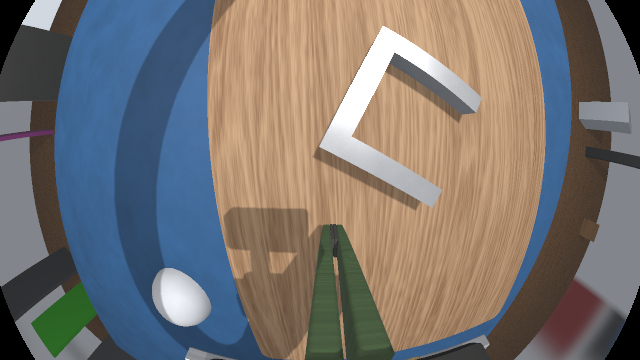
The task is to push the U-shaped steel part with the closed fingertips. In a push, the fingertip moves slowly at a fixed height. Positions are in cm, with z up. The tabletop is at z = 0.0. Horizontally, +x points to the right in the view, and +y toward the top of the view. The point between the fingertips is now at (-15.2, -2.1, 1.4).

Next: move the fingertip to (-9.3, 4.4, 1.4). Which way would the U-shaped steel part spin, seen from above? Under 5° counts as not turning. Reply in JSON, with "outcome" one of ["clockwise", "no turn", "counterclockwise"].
{"outcome": "counterclockwise"}
